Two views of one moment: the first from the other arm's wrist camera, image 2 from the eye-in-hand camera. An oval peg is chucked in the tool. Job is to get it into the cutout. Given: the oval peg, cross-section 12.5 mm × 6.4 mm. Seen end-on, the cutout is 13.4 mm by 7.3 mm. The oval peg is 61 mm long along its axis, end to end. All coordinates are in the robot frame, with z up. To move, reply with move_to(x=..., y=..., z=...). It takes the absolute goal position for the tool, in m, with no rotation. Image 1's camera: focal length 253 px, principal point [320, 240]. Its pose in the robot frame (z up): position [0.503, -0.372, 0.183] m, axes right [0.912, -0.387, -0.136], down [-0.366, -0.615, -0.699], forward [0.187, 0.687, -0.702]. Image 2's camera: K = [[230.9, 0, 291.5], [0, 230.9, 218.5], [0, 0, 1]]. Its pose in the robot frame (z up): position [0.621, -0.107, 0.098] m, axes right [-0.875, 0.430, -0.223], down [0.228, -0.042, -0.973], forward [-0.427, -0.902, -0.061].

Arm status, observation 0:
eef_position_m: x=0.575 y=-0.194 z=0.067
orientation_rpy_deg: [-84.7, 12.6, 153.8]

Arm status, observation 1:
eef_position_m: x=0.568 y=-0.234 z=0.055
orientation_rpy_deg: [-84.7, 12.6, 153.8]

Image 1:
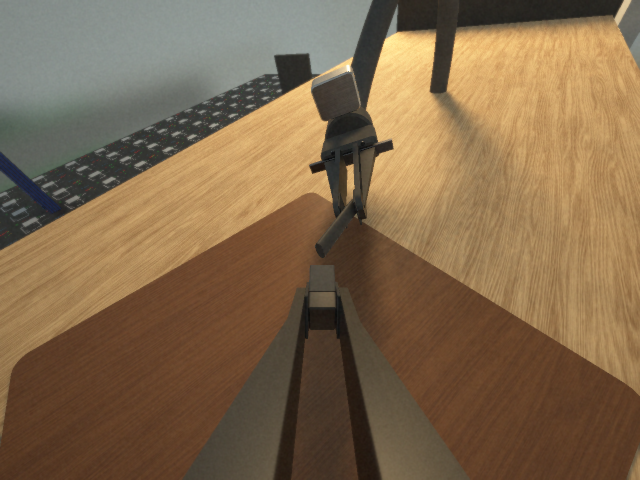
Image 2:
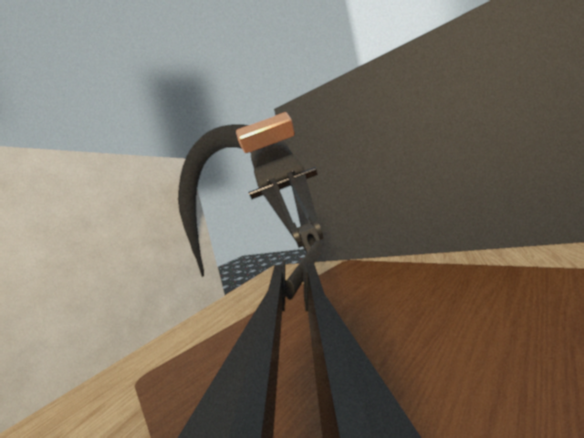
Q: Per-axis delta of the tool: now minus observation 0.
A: x=-0.007 y=-0.040 z=-0.012

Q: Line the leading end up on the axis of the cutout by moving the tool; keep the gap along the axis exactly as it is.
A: move_to(x=0.569, y=-0.234, z=0.056)

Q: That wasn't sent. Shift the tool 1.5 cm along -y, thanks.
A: move_to(x=0.568, y=-0.249, z=0.055)
